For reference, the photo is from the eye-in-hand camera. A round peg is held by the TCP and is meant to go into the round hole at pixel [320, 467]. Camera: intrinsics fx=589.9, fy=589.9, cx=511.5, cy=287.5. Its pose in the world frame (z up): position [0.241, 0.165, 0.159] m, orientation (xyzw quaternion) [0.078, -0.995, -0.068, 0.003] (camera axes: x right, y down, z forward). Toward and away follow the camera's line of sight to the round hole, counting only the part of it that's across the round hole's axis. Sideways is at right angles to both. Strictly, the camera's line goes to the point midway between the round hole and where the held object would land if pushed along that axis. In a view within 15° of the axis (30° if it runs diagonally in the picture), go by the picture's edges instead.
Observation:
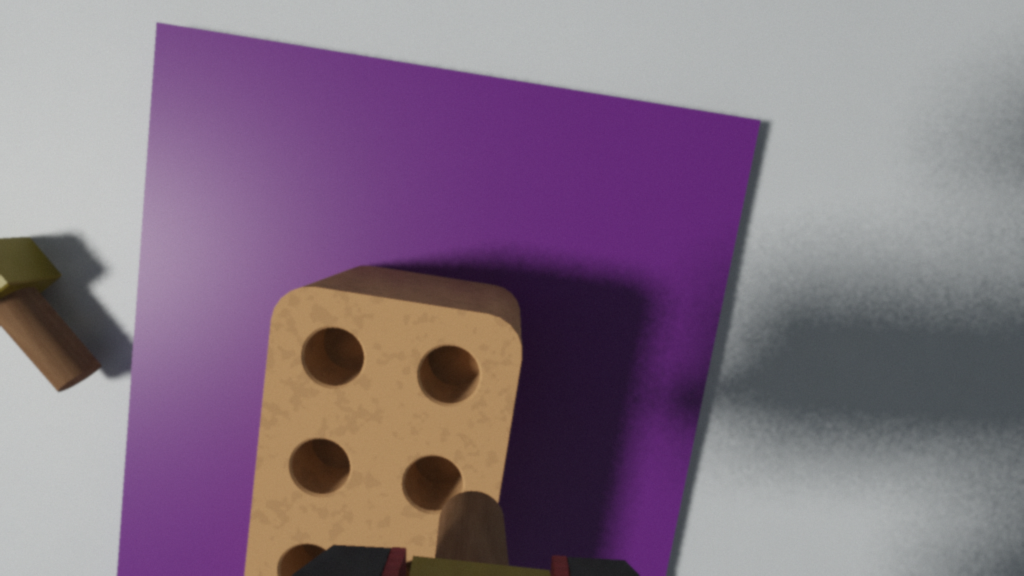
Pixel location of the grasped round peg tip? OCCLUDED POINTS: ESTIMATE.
(471, 521)
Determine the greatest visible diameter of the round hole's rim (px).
59
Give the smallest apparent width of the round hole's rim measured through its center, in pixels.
55
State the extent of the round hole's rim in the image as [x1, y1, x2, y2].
[291, 439, 349, 495]
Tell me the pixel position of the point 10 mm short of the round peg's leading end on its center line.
(471, 554)
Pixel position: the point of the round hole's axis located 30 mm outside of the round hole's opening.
(254, 555)
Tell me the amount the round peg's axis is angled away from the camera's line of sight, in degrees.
28
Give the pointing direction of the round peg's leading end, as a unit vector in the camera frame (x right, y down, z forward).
[-0.07, -0.11, 0.99]
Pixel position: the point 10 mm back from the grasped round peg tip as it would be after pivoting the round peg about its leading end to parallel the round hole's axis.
(466, 555)
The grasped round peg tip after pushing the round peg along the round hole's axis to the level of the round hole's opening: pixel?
(477, 480)
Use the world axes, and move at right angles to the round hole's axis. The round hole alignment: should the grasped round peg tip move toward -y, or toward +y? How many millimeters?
2.2 mm +y
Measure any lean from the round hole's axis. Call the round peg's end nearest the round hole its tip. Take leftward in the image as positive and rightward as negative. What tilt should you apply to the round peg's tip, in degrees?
-3°
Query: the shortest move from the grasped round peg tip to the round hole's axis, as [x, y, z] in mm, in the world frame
[31.1, 2.2, 0.0]
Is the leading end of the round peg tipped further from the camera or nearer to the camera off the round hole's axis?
further
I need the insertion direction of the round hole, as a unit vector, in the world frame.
[0.00, 0.00, -1.00]
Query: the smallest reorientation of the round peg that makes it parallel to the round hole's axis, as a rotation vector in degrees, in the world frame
[-2, 4, 0]
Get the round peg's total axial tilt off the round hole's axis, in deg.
4
